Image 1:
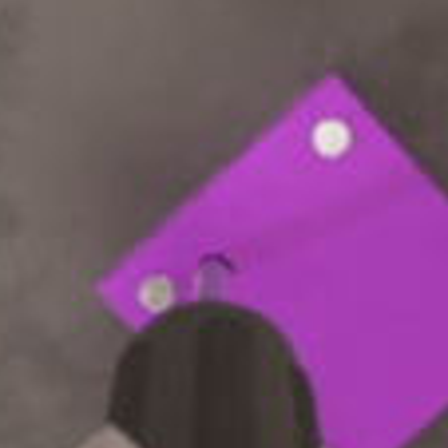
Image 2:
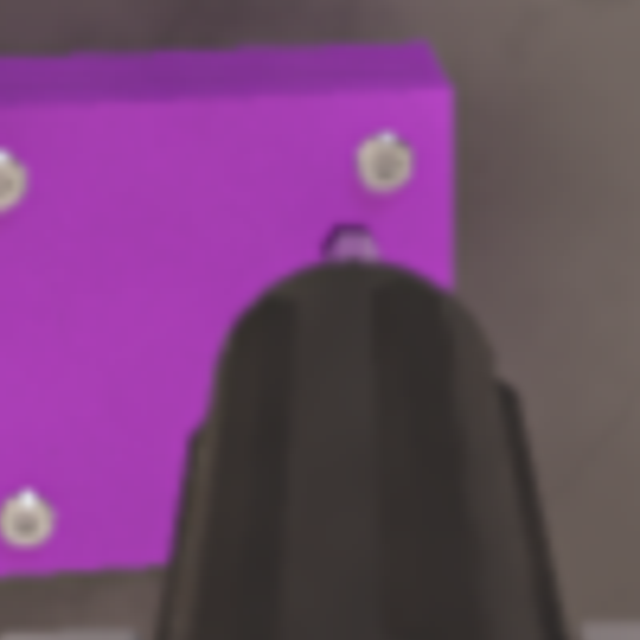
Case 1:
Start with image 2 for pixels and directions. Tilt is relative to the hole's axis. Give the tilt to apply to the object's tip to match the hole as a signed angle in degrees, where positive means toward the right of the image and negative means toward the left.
-5°

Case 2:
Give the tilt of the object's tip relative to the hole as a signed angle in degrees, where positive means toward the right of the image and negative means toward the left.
+5°

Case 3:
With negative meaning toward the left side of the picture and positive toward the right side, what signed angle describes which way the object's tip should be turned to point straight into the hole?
-5°

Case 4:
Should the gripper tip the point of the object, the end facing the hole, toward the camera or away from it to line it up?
Toward the camera

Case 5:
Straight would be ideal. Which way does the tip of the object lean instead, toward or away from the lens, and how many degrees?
Away from the lens, 8°
